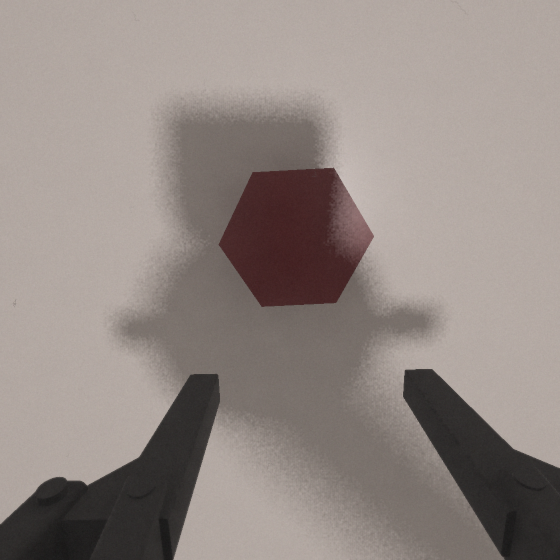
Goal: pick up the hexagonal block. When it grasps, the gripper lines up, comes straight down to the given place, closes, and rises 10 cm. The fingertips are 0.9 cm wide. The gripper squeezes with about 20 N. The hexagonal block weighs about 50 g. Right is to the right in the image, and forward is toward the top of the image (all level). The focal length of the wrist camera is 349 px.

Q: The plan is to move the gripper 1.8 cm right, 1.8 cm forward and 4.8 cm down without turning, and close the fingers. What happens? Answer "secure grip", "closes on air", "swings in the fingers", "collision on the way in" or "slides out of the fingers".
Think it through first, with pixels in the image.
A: Open fingertips: (279, 286) and (409, 283)
Their height above the table: 0.8 cm
Way in: a finger hits the hexagonal block at (278, 290).
Answer: collision on the way in

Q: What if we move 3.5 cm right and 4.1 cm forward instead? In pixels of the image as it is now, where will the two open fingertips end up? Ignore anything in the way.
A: (343, 249) and (546, 244)

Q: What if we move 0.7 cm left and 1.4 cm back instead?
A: (196, 429) and (375, 425)
